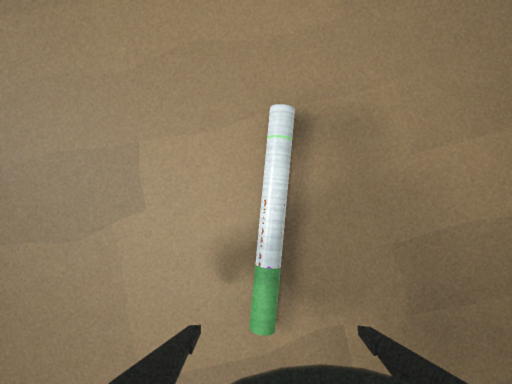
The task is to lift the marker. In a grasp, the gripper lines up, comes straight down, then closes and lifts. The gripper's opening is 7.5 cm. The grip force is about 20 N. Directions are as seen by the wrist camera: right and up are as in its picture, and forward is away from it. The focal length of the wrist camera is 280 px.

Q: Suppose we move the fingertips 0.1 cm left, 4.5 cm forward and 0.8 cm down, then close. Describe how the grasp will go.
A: It's held firmly, and lifts cleanly.

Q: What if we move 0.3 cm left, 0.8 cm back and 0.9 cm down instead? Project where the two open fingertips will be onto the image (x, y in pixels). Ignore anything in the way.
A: (192, 358) and (358, 359)

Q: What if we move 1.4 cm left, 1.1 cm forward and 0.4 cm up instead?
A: (178, 311) and (322, 312)
